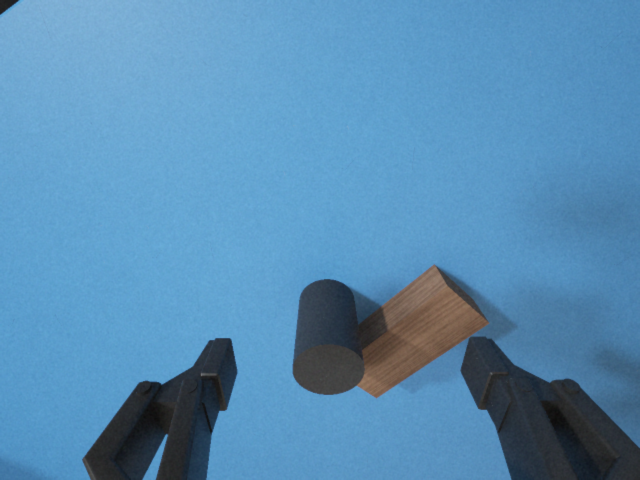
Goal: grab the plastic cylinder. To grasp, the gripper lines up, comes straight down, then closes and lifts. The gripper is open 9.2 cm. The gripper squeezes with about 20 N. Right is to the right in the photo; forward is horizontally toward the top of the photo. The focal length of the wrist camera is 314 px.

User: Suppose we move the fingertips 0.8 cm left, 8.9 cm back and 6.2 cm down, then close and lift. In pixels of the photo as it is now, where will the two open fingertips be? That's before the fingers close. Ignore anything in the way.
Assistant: (261, 377) and (391, 376)

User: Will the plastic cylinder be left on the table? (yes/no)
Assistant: yes
